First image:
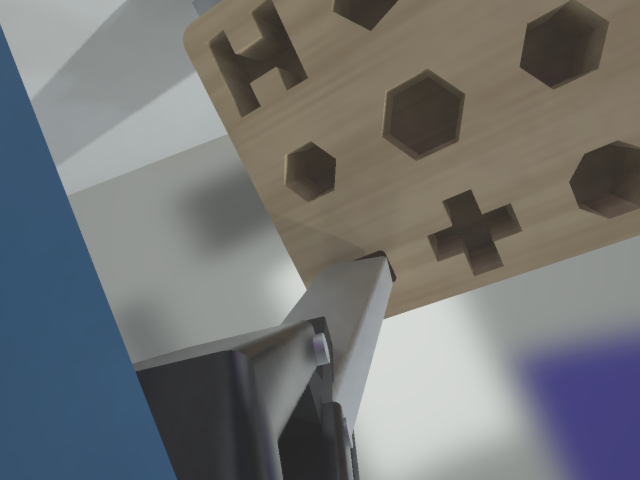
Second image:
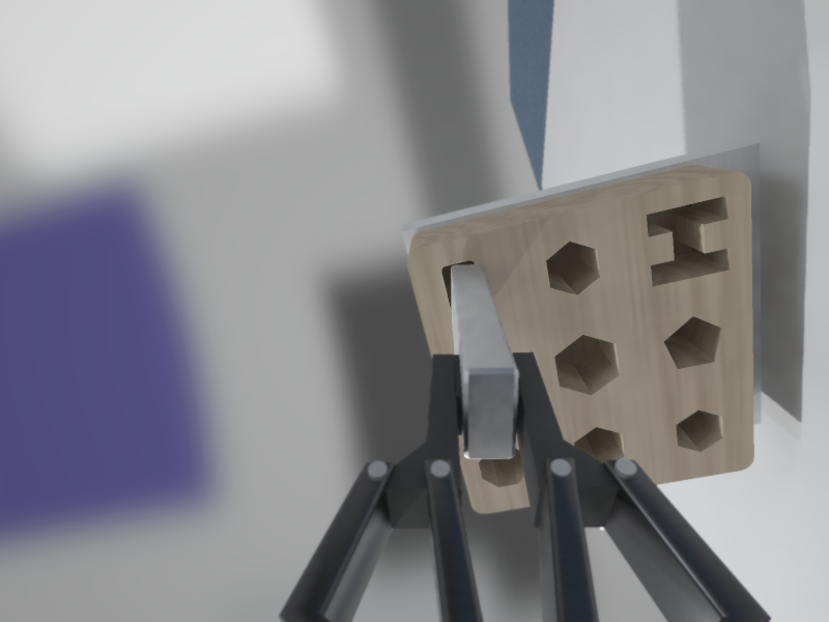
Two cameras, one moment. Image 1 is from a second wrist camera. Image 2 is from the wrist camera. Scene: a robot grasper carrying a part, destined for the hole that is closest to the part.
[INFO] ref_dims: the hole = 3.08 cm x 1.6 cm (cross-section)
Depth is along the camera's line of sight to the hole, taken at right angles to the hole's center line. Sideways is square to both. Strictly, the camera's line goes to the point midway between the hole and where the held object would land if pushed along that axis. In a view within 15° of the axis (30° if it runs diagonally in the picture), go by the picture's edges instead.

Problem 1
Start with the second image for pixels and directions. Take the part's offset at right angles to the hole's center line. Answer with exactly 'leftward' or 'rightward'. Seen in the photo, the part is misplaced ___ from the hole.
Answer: rightward

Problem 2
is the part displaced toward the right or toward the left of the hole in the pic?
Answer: toward the right

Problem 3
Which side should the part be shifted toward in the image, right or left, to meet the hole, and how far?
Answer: Left, 1 mm

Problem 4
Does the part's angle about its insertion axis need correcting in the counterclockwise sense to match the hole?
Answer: Yes.
